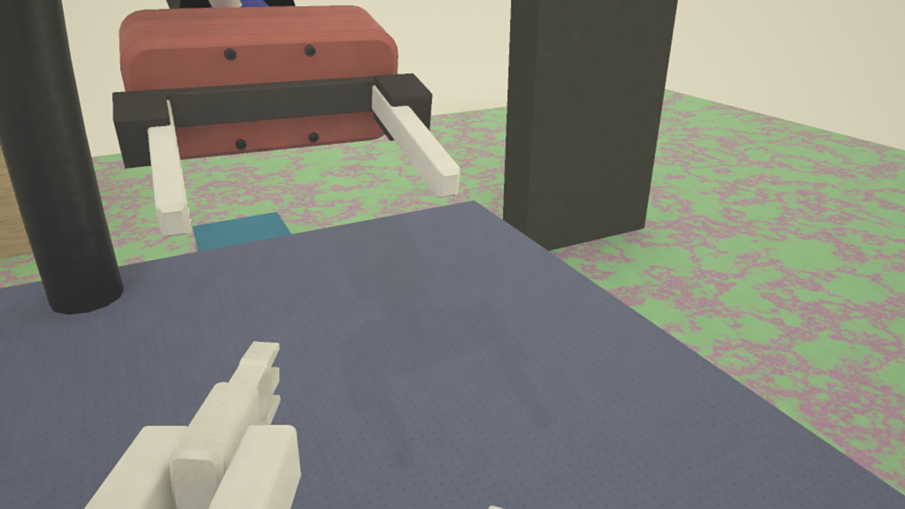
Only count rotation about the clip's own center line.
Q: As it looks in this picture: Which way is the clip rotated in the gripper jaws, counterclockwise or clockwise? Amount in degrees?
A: clockwise, 5°
